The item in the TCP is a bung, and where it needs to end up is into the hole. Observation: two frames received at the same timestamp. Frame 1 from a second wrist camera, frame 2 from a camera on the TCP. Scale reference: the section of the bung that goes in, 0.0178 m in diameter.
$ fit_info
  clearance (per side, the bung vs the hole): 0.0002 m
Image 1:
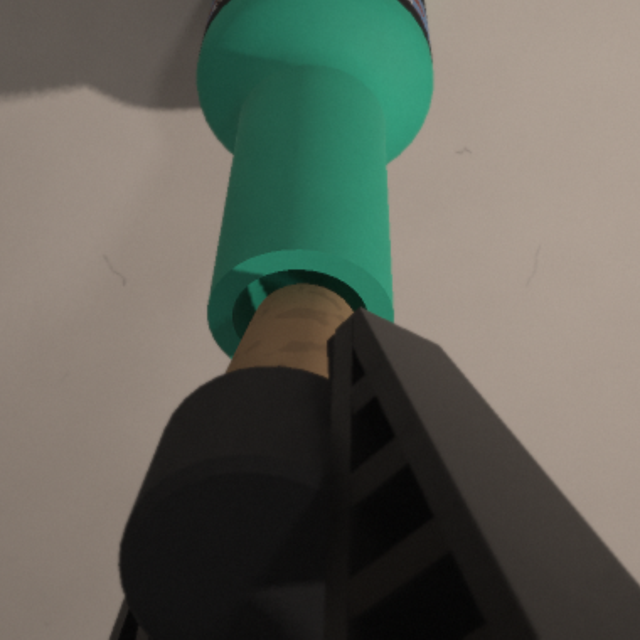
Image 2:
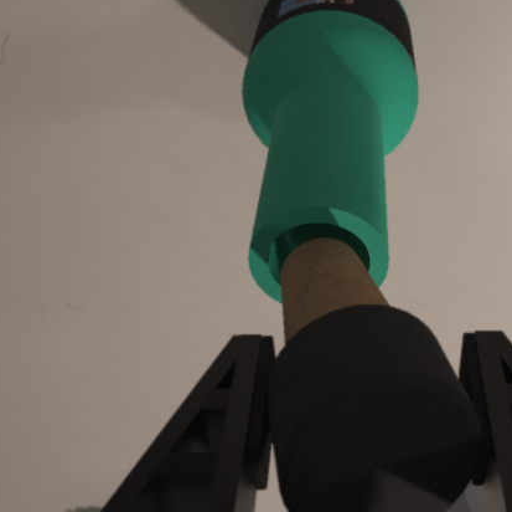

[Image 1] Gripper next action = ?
Swing the bung's tail end 4° to the right and 18° away from the viewer, pivoting on its leading end. Move the bung 0.8 mm to the left. Then slide it straight in.
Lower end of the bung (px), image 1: [305, 333]
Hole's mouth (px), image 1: [300, 320]
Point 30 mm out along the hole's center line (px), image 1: [288, 521]
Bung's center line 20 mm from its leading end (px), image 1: [288, 419]
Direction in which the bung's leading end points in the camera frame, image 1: [0.10, -0.29, 0.95]
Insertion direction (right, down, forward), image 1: [0.04, -0.57, 0.82]
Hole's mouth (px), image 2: [318, 262]
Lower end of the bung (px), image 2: [321, 274]
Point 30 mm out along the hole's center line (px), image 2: [308, 407]
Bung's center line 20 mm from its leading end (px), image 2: [343, 341]
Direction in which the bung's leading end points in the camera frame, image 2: [-0.24, -0.33, 0.91]
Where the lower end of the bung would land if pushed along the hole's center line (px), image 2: [321, 265]
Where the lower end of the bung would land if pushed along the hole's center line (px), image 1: [306, 320]
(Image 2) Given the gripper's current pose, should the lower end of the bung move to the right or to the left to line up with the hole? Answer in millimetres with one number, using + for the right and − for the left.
-0.5
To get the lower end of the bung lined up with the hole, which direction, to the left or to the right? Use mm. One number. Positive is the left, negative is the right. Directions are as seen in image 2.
0.5
